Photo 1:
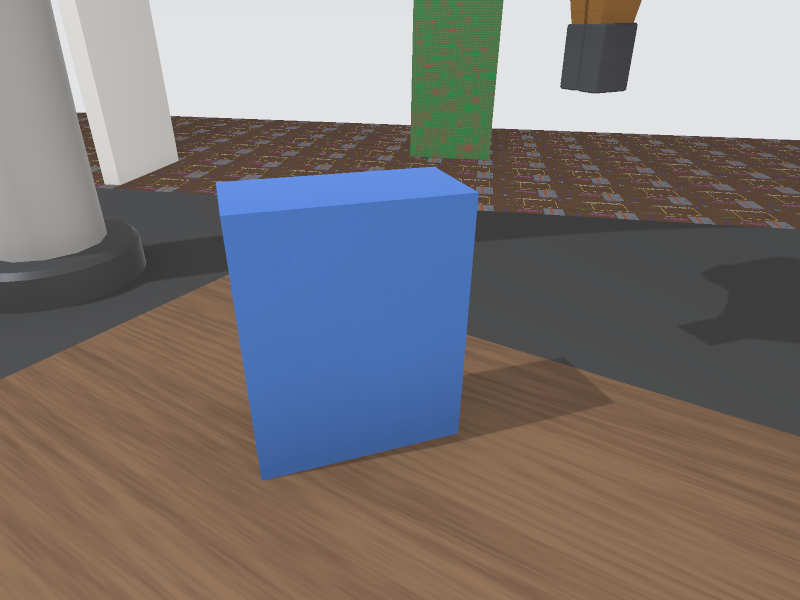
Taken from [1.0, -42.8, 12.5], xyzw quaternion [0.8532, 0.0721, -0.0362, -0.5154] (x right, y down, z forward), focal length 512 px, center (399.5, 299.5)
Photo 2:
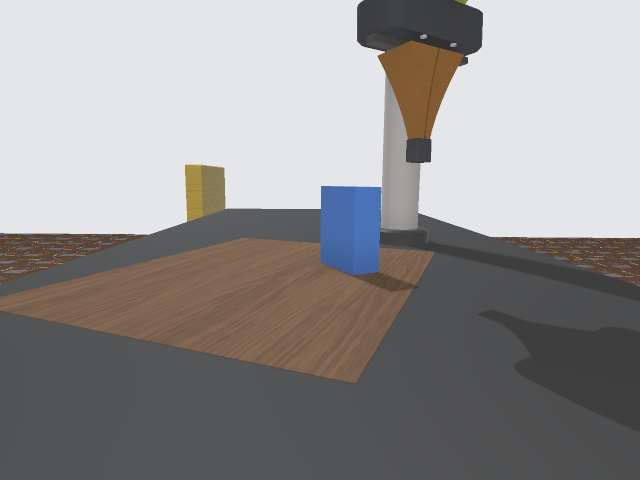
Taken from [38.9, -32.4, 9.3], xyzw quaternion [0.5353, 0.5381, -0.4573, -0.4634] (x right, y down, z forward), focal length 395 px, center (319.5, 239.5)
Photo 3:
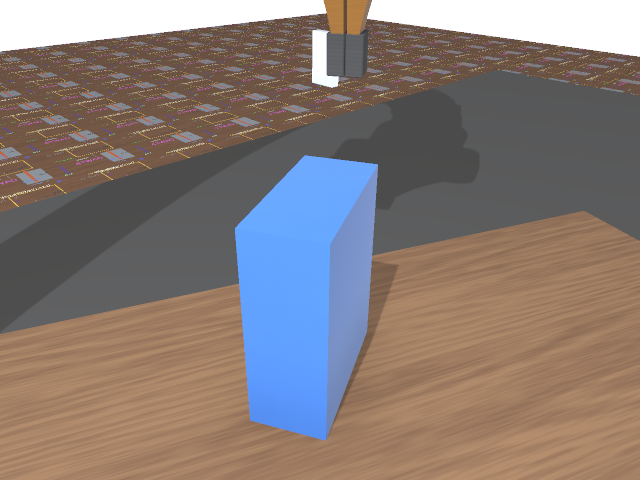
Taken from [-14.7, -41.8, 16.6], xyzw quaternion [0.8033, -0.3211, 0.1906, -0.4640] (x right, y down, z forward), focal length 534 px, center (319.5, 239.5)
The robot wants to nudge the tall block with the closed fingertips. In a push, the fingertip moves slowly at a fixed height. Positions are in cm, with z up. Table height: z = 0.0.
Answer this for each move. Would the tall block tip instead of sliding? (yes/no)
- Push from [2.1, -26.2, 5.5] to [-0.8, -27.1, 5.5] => no
